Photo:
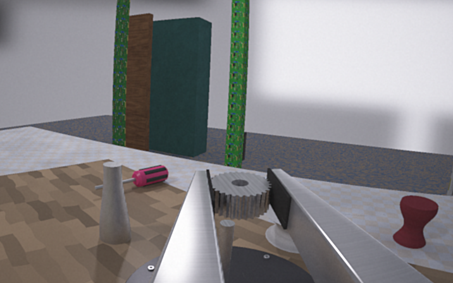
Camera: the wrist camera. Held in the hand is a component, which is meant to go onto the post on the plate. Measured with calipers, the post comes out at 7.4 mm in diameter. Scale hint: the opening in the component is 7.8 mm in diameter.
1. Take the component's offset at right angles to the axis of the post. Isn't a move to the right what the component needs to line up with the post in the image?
No
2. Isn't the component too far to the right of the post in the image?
Yes
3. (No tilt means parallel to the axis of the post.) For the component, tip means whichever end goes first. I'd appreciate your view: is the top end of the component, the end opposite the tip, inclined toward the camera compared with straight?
Yes
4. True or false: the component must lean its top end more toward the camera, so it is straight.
False
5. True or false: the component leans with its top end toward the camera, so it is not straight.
True
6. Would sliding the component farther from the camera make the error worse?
No
